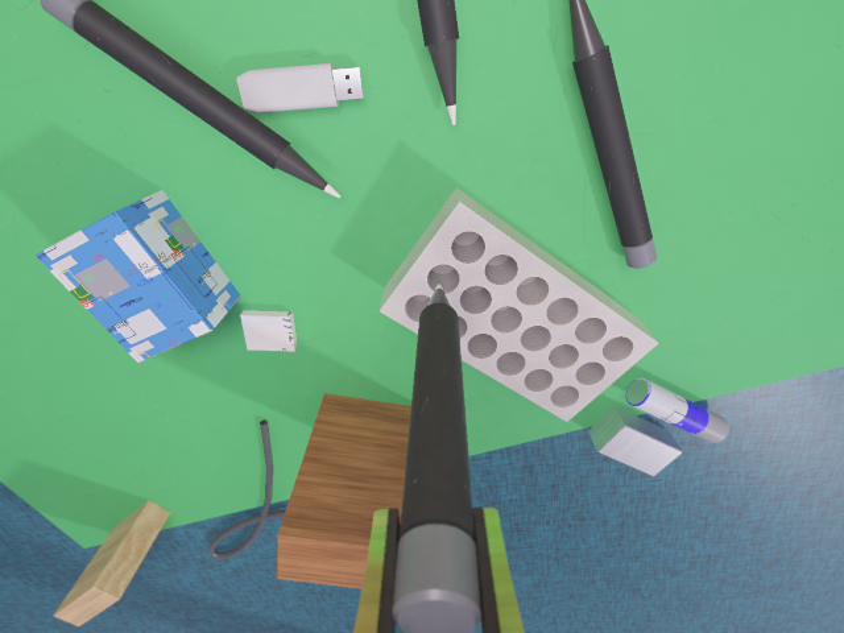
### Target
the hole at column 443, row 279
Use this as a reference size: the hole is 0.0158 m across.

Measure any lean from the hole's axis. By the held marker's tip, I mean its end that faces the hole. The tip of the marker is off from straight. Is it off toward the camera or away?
away

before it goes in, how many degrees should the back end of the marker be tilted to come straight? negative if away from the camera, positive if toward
-2°

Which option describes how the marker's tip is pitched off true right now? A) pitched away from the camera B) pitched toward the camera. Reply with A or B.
A

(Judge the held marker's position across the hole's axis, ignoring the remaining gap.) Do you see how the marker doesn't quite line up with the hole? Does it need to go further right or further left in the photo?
It needs to go further right.

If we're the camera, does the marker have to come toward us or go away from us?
away from us

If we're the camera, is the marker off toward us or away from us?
toward us
